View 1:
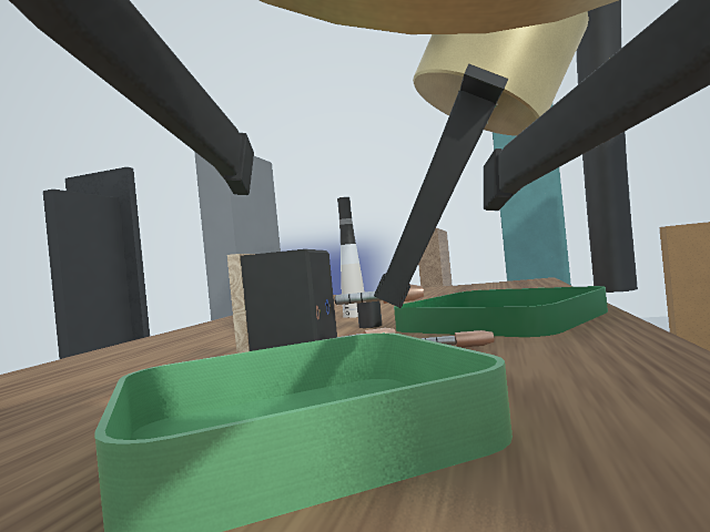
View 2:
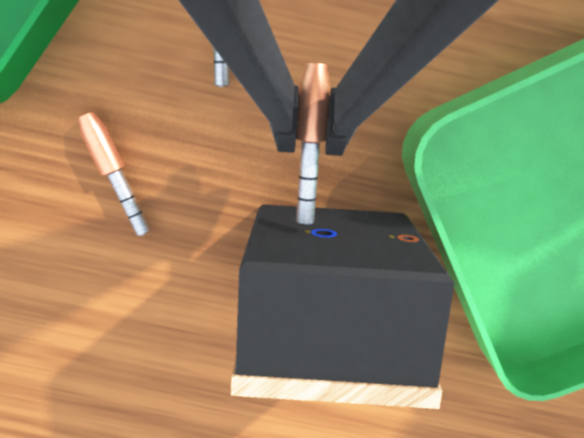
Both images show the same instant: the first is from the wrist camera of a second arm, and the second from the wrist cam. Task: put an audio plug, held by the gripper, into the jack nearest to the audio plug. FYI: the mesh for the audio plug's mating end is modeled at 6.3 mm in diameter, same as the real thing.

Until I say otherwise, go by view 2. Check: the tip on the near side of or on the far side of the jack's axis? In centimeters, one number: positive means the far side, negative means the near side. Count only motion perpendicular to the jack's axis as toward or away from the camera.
-0.3
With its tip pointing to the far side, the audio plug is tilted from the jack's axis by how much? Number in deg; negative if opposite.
1
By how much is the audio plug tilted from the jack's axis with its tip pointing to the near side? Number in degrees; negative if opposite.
-1
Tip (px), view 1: (335, 300)
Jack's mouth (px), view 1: (327, 306)
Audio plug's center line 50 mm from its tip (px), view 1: (415, 292)
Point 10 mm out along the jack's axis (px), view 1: (343, 305)
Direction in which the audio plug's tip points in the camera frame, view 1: [-0.98, 0.11, 0.13]
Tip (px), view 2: (304, 223)
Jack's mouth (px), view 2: (324, 233)
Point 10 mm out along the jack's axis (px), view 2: (326, 206)
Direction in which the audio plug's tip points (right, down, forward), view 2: [-0.06, 0.96, 0.29]
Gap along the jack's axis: 0.4 cm
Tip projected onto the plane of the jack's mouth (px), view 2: (304, 234)
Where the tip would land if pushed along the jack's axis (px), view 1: (329, 300)
